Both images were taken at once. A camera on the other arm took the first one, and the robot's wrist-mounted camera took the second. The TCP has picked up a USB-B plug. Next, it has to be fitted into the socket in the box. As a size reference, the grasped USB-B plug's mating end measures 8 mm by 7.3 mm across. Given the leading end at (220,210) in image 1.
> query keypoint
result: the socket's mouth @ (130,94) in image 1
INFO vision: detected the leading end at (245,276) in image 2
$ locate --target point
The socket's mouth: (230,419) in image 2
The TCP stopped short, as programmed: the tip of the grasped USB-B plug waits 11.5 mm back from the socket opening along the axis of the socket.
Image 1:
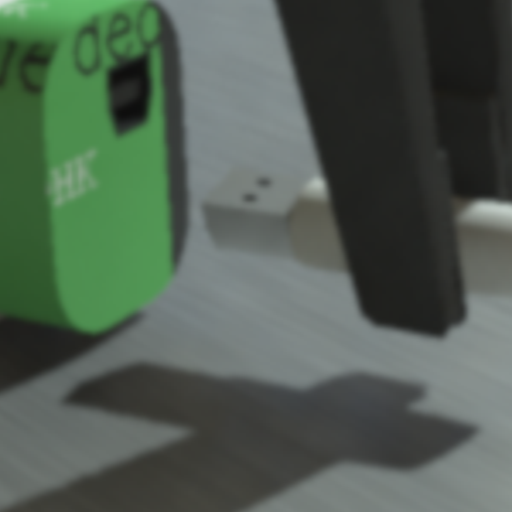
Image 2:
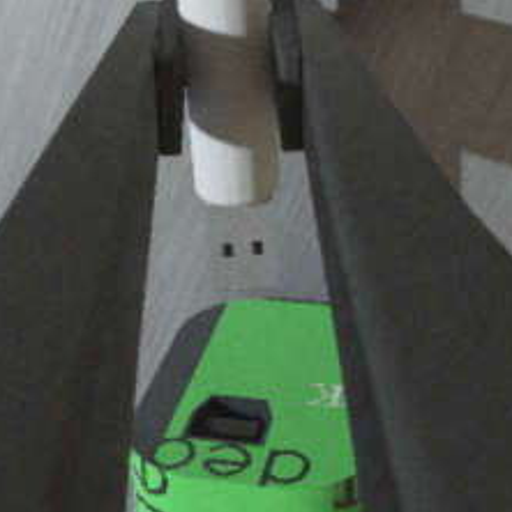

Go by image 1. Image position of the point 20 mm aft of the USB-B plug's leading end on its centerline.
(369,232)

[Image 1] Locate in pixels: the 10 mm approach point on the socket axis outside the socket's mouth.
(200,103)

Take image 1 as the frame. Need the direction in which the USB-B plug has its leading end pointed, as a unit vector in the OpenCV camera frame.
[-0.86, -0.16, 0.49]

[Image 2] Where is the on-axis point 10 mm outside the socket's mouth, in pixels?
(226,345)

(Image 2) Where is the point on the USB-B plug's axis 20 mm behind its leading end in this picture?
(233,126)

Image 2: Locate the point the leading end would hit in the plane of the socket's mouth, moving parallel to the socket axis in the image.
(249,356)

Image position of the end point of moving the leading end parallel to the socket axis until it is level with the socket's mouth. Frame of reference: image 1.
(141,197)

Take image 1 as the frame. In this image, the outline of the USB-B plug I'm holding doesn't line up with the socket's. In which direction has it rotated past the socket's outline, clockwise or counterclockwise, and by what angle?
Counterclockwise, 14°.

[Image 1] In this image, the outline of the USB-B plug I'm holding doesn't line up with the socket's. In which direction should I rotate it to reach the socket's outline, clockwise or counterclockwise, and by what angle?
Clockwise, 14°.

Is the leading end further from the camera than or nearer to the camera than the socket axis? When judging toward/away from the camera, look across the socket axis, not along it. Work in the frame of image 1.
further

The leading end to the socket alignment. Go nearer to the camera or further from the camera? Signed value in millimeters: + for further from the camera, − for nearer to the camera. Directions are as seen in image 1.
-5.5

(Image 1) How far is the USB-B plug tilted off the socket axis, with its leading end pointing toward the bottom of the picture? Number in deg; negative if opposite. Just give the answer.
+1

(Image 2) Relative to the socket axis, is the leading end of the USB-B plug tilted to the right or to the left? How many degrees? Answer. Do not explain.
1° right

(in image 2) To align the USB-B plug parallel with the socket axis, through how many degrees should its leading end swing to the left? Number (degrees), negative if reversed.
+1
